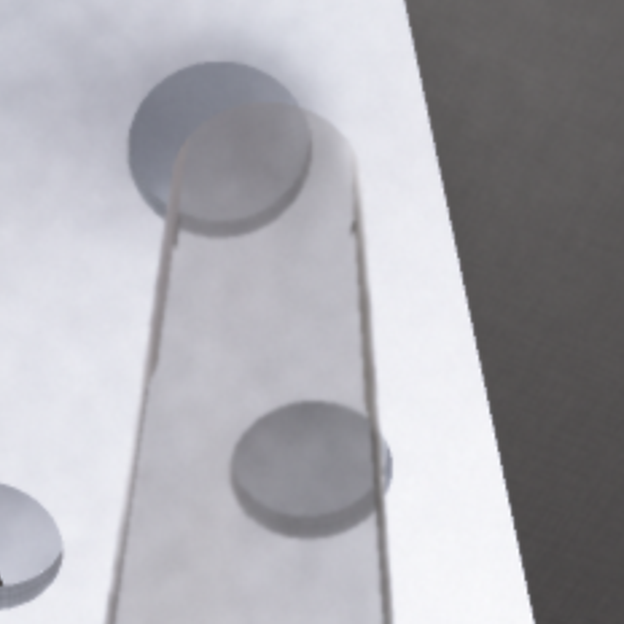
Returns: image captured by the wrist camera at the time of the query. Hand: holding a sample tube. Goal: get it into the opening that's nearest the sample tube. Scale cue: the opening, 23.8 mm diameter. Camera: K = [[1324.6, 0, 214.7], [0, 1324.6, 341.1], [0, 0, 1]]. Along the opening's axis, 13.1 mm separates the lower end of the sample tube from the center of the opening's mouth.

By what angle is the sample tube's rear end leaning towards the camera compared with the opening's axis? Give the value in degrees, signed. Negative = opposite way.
-10.5

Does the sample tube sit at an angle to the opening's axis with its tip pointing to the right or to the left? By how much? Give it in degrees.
3.6° right

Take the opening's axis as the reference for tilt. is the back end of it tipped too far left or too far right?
left
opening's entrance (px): x=219, y=152
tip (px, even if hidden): x=267, y=183
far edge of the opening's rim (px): x=225, y=237
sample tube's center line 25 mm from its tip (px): x=262, y=307
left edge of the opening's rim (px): x=127, y=157
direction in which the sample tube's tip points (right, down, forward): [0.05, -0.61, 0.79]
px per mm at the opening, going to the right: 7.8
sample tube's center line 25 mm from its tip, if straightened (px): x=275, y=268
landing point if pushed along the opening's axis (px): x=263, y=148
